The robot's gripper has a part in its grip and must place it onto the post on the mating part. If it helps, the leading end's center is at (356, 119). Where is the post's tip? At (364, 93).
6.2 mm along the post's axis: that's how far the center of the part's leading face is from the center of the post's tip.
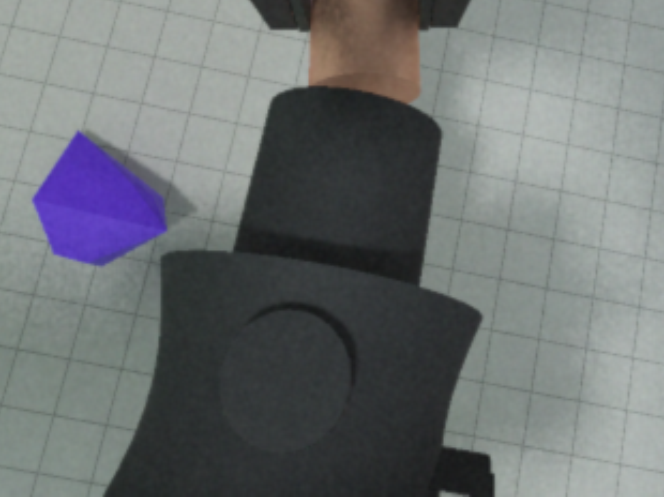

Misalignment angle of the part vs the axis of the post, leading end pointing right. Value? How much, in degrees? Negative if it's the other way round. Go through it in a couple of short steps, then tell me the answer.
Leading end at (356, 119)
30 mm back along its center line: (308, 358)
If it were straight, that would be at (355, 362)
The difference has a component of 46.7 px left
At about 8.46 px/mm, that's 46.7 / 8.46 = 5.5 mm
Its tail end leans asin(5.5 / 30) = 11° that way, so its leading end points right
Final answer: 11

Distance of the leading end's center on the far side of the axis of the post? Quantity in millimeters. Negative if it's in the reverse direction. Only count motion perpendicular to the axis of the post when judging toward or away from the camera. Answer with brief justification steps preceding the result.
Leading end at (356, 119), post at (364, 93)
Gap along the axis ≈ 6.2 mm
Pushed straight on, it lands at (356, 76)
Its miss has a component of 16.5 px to the near side
Scale that way ≈ 2.48 px/mm
Offset = 16.5 / 2.48 = 6.7 mm
Final answer: -6.7

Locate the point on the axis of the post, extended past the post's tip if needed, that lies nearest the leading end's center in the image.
(364, 134)
